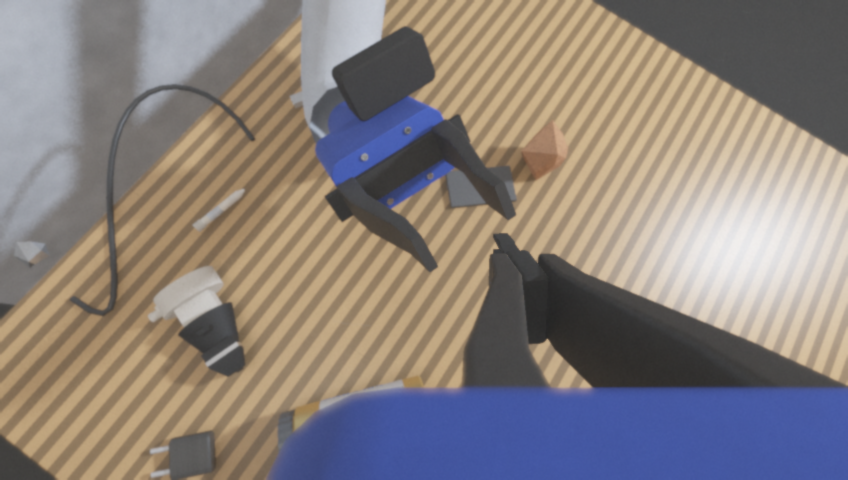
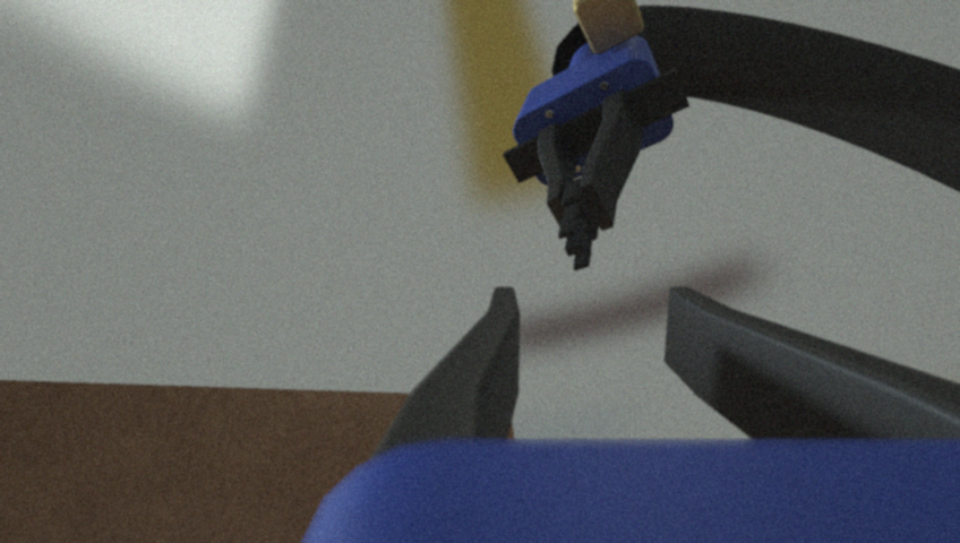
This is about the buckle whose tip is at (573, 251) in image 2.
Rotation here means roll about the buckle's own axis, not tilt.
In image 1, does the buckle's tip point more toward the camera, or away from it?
away

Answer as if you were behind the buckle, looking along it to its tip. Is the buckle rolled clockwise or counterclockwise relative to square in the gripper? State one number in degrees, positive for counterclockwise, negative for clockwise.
2

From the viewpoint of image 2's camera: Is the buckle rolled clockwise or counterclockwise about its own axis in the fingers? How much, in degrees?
2° clockwise

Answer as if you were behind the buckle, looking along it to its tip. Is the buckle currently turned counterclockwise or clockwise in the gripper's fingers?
counterclockwise
